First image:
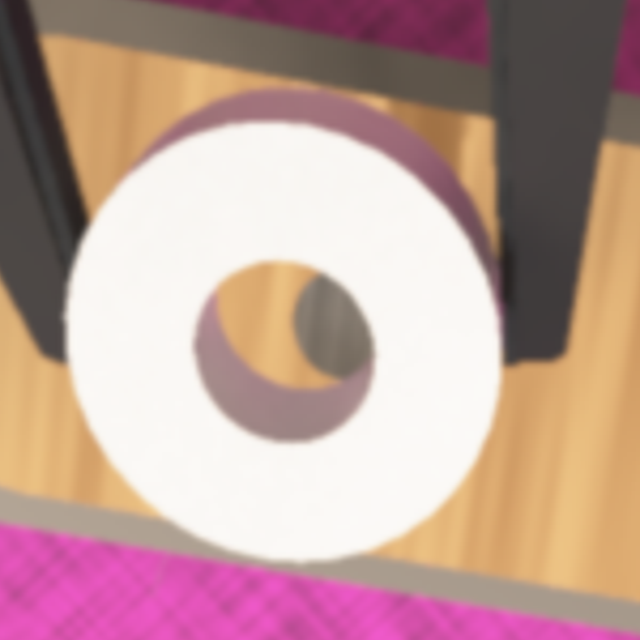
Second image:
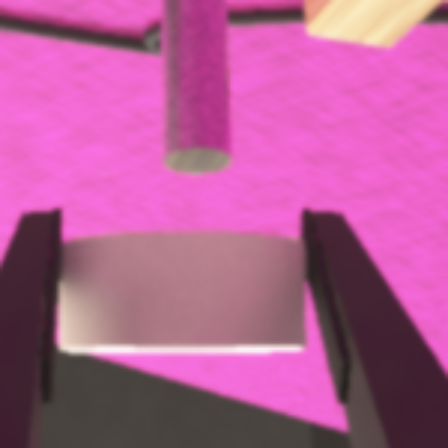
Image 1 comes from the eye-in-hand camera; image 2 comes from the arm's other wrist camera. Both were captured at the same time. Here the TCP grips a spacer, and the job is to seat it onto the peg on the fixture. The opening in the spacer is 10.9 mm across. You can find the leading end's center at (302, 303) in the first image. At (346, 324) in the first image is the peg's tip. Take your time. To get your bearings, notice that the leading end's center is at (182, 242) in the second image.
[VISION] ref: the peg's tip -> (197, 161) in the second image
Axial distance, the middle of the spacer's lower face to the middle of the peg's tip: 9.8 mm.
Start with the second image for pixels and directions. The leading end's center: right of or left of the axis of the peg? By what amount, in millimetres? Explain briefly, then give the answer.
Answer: Leading end at (182, 242), peg at (197, 161)
Gap along the axis ≈ 9.8 mm
Pushed straight on, it lands at (180, 156)
Its miss has a component of 16.7 px left
Scale that way ≈ 9.32 px/mm
Offset = 16.7 / 9.32 = 1.8 mm
Answer: left, 1.8 mm
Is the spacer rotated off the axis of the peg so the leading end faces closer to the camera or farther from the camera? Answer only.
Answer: closer
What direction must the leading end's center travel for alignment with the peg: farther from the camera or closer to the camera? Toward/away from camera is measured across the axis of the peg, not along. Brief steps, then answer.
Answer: Leading end at (182, 242), peg at (197, 161)
Gap along the axis ≈ 9.8 mm
Pushed straight on, it lands at (180, 156)
Its miss has a component of 5.7 px closer to the camera
Scale that way ≈ 3.55 px/mm
Offset = 5.7 / 3.55 = 1.6 mm
Answer: farther
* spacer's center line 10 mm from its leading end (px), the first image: (287, 348)
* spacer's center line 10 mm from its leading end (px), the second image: (183, 337)
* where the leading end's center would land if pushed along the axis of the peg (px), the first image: (318, 300)
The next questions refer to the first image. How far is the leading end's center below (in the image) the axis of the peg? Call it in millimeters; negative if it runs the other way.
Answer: -1.5
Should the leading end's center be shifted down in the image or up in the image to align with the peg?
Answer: down
